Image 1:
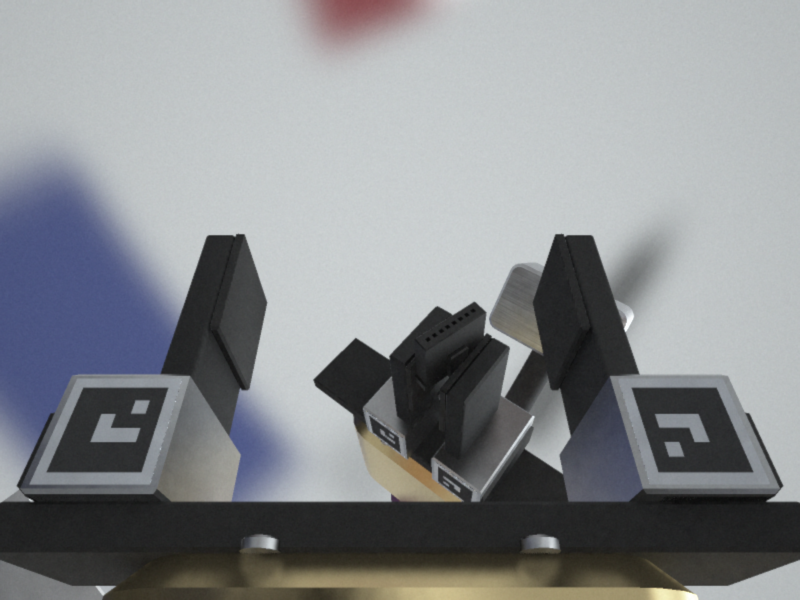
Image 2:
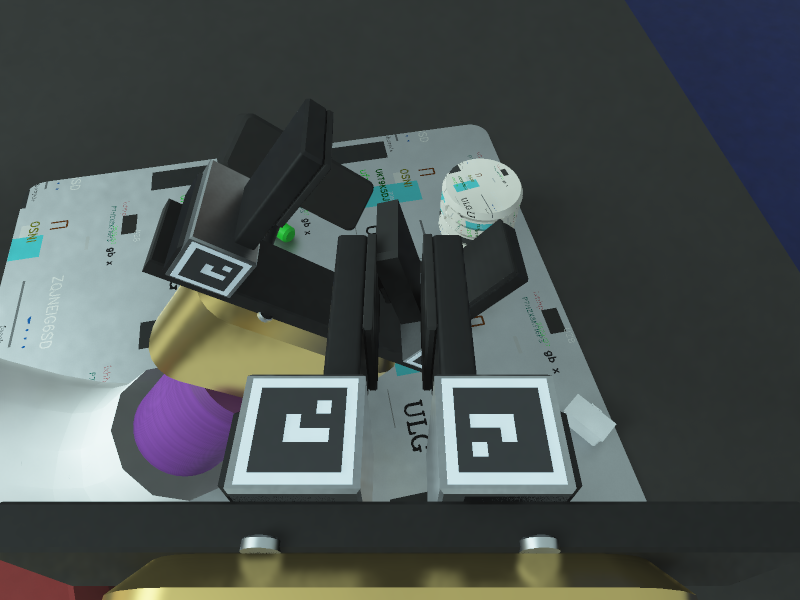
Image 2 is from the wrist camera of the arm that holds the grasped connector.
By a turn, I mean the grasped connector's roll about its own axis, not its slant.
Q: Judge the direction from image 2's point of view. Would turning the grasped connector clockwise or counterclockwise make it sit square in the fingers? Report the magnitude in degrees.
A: 15 degrees clockwise
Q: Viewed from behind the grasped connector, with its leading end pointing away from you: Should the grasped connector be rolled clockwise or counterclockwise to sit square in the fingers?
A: Clockwise
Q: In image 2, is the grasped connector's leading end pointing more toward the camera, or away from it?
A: Away
